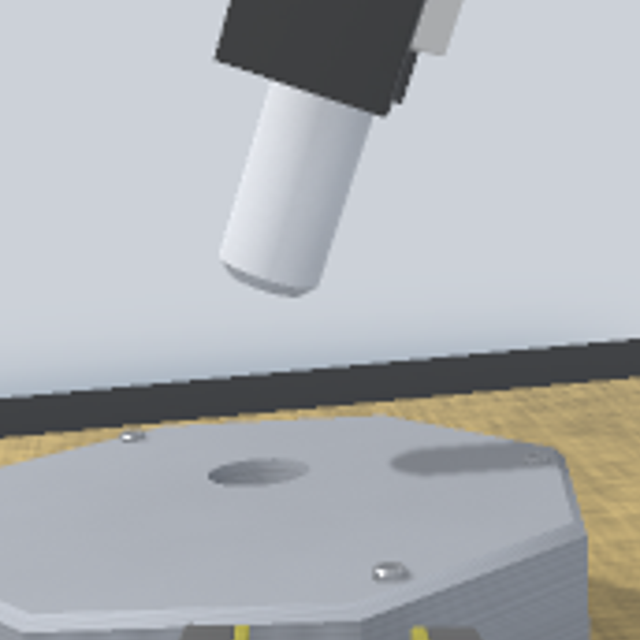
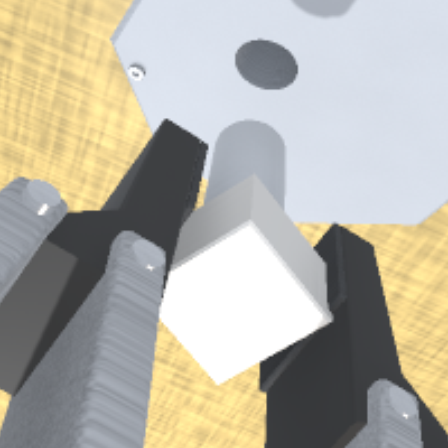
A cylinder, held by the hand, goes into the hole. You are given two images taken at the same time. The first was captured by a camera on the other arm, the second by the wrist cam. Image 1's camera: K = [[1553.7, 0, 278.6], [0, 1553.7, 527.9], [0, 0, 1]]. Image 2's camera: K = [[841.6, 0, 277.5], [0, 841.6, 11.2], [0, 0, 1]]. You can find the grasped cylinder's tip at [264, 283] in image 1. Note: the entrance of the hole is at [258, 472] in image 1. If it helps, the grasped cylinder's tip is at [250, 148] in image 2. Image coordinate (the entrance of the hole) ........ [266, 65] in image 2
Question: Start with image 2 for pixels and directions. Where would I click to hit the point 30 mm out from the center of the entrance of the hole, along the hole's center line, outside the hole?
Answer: [232, 153]
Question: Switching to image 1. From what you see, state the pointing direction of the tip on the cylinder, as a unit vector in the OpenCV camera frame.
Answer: [-0.30, 0.90, 0.33]
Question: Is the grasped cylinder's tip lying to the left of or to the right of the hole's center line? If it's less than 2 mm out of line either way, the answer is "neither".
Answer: Right
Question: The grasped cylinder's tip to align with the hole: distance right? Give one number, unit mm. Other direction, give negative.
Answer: -3.1
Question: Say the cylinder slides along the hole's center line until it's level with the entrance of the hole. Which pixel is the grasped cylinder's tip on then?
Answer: [279, 475]
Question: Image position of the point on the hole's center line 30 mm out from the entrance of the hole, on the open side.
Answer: [242, 276]
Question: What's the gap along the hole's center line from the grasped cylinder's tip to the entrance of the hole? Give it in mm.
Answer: 29.1 mm
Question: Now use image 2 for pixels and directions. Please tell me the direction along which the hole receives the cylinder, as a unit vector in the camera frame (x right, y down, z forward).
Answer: [0.23, -0.58, 0.78]
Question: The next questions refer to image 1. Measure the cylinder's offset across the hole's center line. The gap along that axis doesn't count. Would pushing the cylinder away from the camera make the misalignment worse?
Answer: No
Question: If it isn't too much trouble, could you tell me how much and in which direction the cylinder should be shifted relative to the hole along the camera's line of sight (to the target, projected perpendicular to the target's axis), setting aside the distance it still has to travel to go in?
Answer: 2.8 mm away from the camera
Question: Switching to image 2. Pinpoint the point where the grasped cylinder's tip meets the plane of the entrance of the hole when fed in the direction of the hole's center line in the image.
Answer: [281, 62]
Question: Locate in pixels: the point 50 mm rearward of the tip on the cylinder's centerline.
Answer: [234, 298]
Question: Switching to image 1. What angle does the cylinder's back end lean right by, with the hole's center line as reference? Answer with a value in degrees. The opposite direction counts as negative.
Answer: 21.6
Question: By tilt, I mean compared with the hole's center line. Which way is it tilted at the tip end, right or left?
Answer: left
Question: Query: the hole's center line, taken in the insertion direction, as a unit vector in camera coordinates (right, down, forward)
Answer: [0.08, 0.95, 0.30]
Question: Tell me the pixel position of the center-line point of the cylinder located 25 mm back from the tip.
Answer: [317, 115]
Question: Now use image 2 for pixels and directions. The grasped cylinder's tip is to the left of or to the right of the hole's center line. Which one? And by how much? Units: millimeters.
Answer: Right, 3.2 mm
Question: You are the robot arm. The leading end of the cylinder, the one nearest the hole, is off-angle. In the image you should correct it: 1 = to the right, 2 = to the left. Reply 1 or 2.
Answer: 1
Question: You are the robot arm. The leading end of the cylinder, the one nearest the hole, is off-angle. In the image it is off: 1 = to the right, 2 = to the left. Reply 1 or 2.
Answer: 2
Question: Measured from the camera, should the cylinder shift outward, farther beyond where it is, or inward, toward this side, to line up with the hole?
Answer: Outward
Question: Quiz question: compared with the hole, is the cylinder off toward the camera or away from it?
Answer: Toward it
